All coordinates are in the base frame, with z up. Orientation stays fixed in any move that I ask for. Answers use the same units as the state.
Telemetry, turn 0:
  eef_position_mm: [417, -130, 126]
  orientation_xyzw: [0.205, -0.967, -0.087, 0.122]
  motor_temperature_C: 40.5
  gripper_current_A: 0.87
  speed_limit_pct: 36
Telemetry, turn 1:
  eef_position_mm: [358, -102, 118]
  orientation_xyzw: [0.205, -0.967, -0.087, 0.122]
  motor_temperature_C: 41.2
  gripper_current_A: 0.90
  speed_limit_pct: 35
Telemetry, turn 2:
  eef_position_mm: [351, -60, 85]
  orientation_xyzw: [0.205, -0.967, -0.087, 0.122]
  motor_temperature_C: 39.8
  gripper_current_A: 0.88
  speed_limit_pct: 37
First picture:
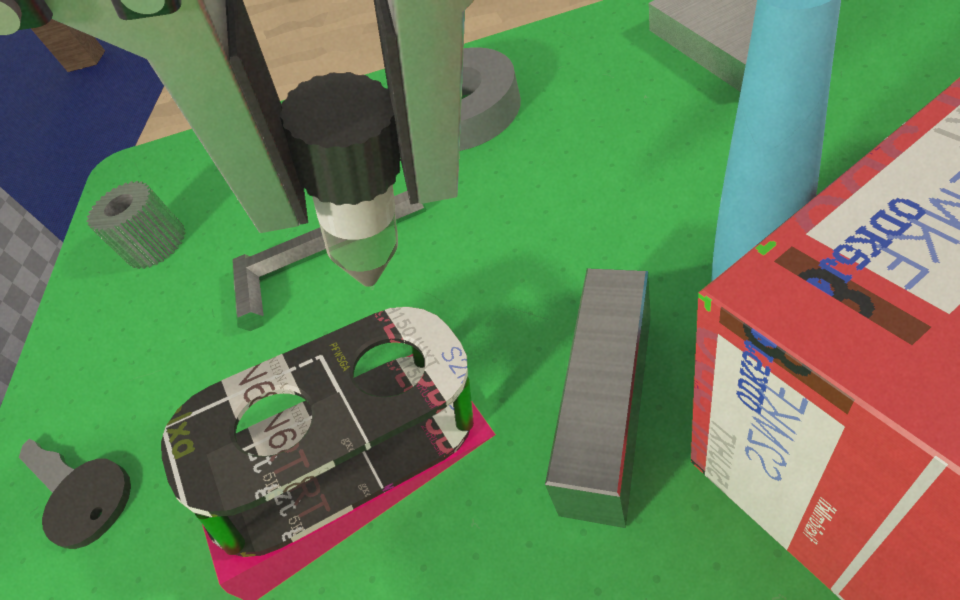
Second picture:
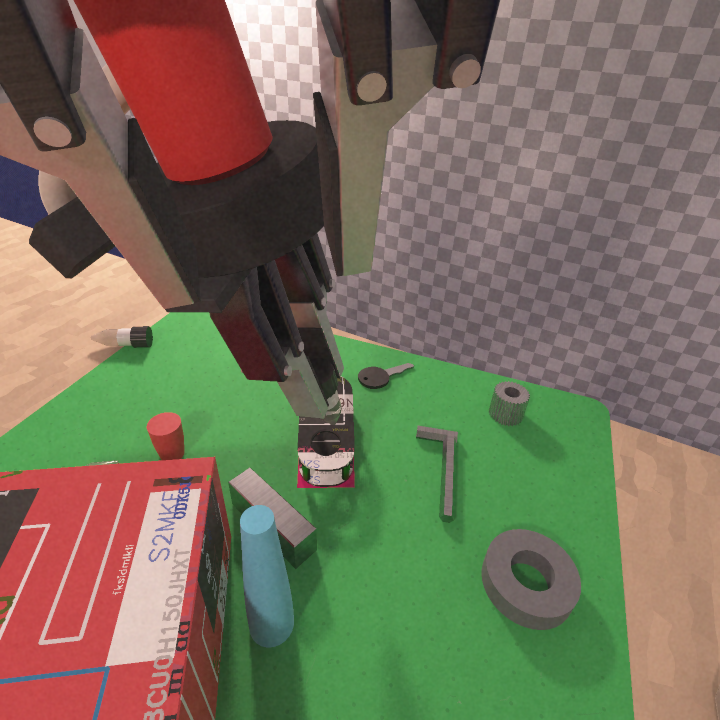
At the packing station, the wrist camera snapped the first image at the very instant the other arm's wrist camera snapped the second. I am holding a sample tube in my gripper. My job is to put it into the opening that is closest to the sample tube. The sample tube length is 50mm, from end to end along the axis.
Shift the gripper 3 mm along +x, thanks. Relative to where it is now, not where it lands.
[3, 0, 0]
